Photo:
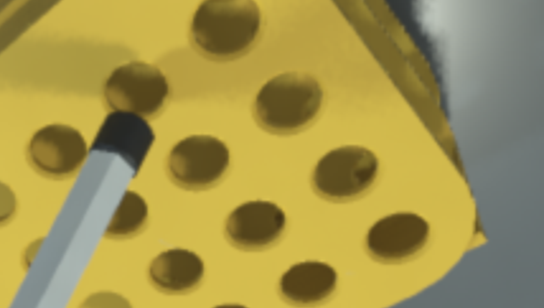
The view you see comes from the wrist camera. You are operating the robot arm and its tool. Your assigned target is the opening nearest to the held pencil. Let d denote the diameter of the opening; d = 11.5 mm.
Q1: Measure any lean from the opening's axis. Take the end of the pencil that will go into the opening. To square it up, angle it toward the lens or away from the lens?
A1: Away from the lens
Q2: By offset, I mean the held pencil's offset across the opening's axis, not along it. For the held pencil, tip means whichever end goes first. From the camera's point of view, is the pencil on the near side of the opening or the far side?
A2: The far side.
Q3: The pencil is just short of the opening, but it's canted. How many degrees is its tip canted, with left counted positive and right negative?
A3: -19°
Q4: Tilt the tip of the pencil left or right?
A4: Left
